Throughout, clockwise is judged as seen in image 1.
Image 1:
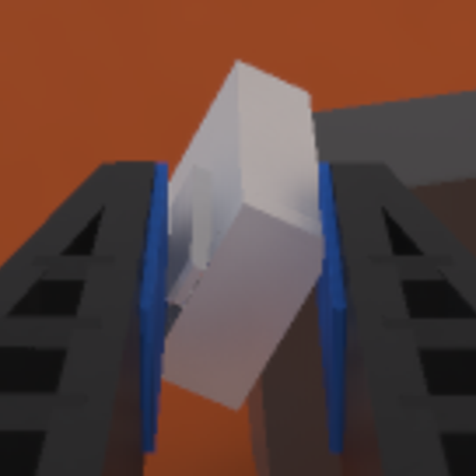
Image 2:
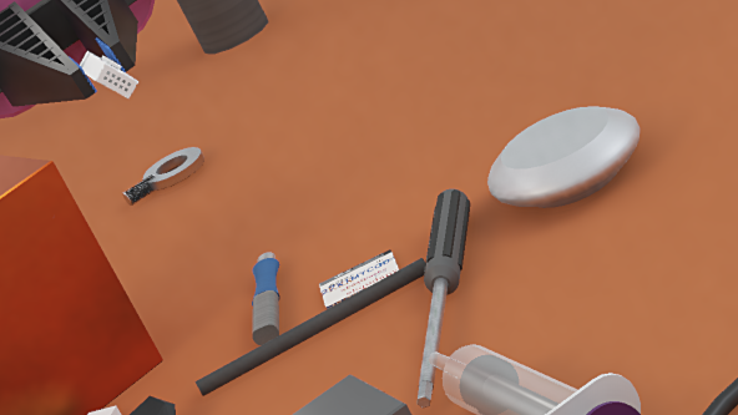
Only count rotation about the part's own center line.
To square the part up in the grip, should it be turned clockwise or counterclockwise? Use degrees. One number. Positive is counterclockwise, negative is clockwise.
27
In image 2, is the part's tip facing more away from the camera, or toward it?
toward
